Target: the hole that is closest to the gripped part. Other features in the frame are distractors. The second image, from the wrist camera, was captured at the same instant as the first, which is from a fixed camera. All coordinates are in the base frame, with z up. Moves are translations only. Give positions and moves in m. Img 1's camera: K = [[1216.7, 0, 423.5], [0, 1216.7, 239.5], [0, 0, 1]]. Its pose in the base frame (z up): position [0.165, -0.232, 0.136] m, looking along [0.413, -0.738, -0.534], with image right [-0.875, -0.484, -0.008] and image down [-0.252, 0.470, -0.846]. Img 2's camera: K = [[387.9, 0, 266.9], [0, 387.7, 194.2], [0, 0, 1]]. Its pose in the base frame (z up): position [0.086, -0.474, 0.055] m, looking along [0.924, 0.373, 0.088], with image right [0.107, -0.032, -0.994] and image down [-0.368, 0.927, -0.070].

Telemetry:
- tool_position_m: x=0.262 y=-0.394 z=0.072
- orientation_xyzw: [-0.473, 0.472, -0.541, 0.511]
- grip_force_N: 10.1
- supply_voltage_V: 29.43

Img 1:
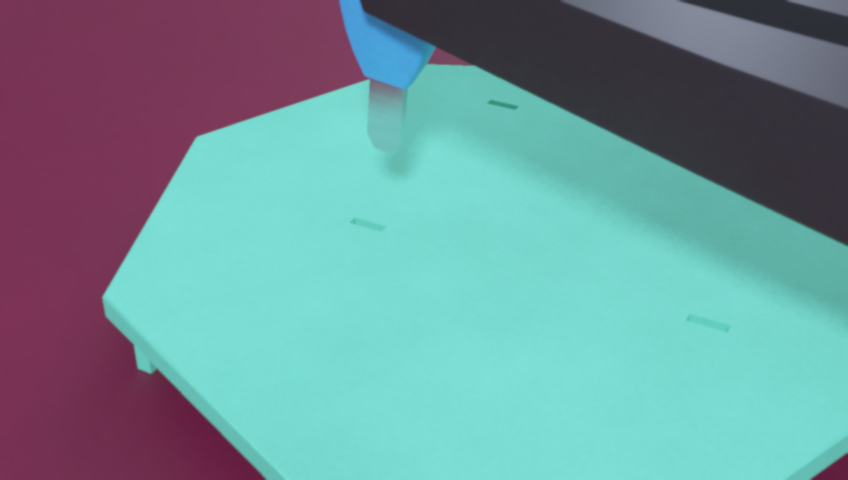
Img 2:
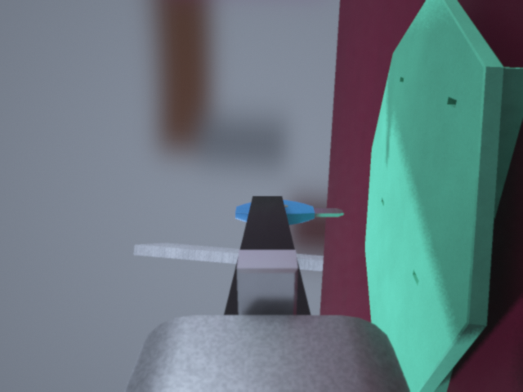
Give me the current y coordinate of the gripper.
-0.394
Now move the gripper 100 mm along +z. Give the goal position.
x=0.262 y=-0.394 z=0.172
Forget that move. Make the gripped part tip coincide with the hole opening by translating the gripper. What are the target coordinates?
x=0.269 y=-0.398 z=0.052
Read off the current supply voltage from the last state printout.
29.43 V
